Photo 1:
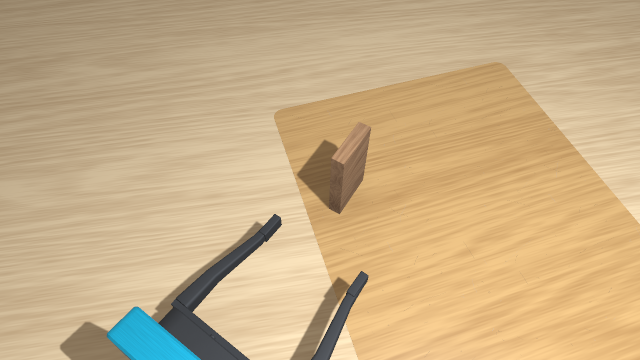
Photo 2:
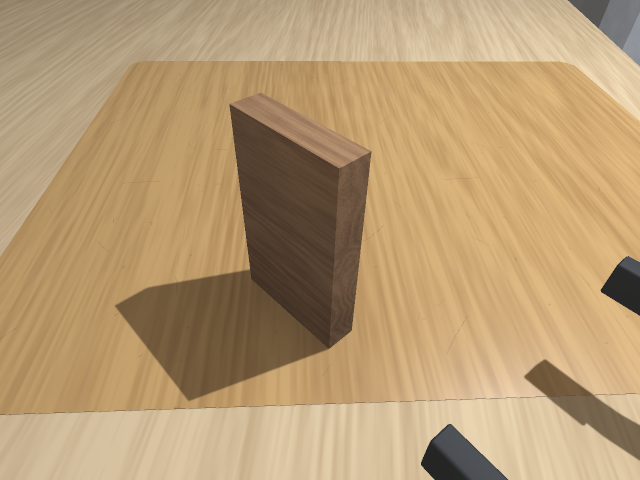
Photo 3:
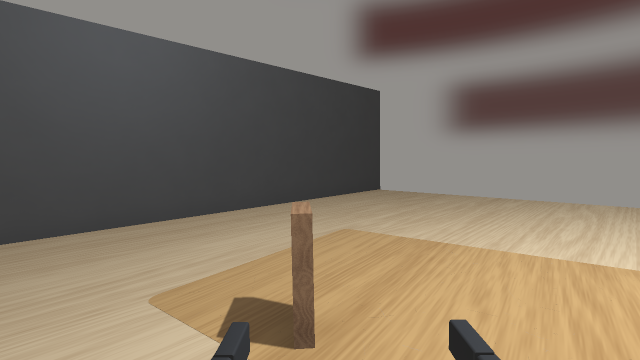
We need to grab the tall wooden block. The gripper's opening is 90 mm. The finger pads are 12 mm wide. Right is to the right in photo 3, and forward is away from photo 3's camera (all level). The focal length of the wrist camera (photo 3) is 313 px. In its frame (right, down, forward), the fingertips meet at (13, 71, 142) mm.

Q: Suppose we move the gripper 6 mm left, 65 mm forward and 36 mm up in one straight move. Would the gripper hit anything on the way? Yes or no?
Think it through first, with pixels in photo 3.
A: Path of the gripper's tip: (348, 335) to (329, 227)
Height above the table: 45 mm to 81 mm
Nothing is in the way.
Answer: No
